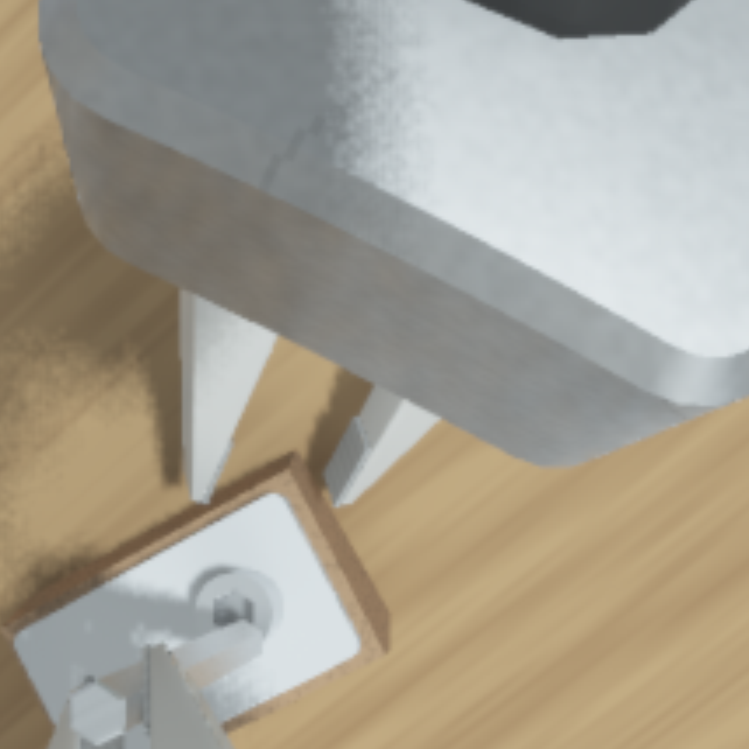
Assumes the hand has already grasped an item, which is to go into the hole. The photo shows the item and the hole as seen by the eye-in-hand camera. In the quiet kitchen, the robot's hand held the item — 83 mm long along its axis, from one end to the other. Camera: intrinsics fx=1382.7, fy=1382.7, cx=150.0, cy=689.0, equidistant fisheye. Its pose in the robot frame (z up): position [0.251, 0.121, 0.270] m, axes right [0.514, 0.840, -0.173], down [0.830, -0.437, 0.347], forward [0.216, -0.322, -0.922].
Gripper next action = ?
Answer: Move the item 2.6 mm to the left and 4.6 mm toward the top of the picture. Then push it straight in.

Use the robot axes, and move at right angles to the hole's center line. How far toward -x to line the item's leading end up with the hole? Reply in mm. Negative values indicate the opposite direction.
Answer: 5.1

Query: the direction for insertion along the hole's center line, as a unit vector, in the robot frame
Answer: [0.22, 0.00, -0.97]

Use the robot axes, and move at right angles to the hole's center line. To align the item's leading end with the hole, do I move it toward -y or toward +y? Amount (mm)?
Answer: 0.0 mm

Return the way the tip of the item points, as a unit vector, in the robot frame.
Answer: [0.23, -0.02, -0.97]

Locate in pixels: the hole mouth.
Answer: [233, 613]

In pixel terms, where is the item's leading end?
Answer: [243, 641]

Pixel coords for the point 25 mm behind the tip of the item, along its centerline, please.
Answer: [210, 657]

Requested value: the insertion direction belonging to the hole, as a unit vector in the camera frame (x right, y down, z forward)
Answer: [0.28, -0.15, 0.95]

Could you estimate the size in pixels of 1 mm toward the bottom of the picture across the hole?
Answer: 5.7

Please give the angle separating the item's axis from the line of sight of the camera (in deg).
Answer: 13.3°

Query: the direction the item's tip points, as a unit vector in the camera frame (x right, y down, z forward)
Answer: [0.27, -0.13, 0.95]

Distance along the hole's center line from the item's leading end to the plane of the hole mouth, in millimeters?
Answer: Unclear when looking along the axis: probably 0 to 17 mm. A side view would settle it.

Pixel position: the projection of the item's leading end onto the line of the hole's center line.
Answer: [229, 615]

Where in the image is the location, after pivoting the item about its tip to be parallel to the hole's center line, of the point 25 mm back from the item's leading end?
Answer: [208, 660]

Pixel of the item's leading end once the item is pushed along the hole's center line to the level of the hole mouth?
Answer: [247, 639]
